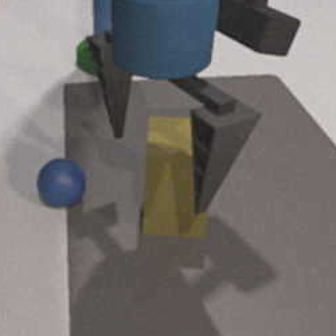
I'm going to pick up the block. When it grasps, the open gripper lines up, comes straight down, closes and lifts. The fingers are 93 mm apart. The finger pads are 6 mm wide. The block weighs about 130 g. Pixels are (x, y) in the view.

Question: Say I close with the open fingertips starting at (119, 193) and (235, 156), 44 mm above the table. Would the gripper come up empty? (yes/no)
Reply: no
